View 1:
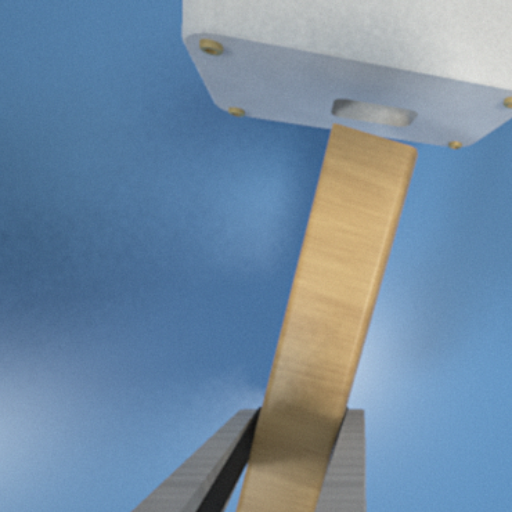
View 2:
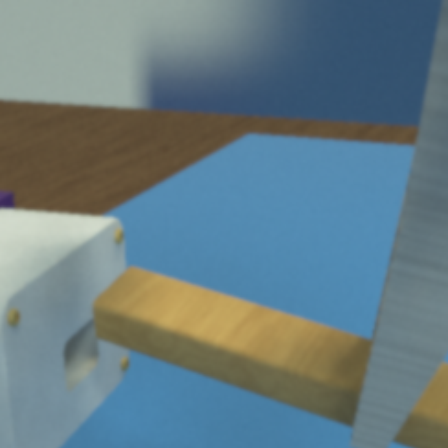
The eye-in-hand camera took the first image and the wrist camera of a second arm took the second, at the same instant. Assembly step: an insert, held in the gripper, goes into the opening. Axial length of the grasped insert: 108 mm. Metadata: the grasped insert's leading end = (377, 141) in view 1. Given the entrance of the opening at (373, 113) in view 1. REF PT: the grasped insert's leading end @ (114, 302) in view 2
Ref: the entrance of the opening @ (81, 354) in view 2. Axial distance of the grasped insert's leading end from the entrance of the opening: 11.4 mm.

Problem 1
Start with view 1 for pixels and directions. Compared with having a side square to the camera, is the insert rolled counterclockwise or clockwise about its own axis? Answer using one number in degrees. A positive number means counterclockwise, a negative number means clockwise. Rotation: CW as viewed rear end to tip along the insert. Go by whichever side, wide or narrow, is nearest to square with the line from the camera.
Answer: 8

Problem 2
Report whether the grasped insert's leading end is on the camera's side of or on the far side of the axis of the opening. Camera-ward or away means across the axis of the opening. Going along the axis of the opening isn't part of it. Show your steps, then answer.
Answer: View 1: tip at (377, 141), opening at (373, 113)
View 2: tip at (114, 302), opening at (81, 354)
Let g be the gap along the axis, d the offset away from view 1's camera, and s the offset to the right in view 1
s ≈ 1.2 mm
In view 1 it looks 5.7 mm out along the axis: 0.95 g + 0.3 d = 5.7
In view 2 it looks -14.7 mm across the axis (down is positive): 0.82 d - 0.57 s = -14.7
Solving: g = 11.4 mm, d = -17.1 mm
Answer: camera's side

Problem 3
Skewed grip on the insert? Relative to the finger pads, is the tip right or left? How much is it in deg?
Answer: 16° right

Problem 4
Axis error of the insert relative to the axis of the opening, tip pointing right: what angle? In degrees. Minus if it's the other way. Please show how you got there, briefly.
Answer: Tip at (377, 141)
50 mm back along its center line: (322, 343)
If it were straight, that would be at (362, 354)
The difference has a component of 41.1 px left
At about 4.12 px/mm, that's 41.1 / 4.12 = 10.0 mm
Its rear end leans asin(10.0 / 50) = 12° that way, so its tip points right
Answer: 12

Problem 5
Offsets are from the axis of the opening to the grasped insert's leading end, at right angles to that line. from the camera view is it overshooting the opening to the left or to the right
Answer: to the right

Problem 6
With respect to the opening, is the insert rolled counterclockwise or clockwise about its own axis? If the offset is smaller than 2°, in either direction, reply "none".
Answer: counterclockwise

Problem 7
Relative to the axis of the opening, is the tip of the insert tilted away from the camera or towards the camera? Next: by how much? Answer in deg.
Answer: 5° towards

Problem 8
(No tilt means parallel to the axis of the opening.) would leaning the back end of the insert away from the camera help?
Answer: no
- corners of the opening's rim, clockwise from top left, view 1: (334, 97), (421, 111), (407, 127), (330, 115)
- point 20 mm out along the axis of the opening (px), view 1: (368, 190)
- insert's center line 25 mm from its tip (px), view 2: (196, 329)
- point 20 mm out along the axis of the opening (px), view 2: (149, 363)
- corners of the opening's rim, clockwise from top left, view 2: (62, 344), (96, 314), (99, 363), (66, 395)
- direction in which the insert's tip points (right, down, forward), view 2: [-0.84, -0.33, 0.43]
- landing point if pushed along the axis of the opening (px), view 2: (75, 297)
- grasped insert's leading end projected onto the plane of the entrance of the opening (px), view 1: (380, 90)

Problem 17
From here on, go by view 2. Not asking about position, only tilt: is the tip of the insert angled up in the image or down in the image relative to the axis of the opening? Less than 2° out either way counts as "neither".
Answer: up
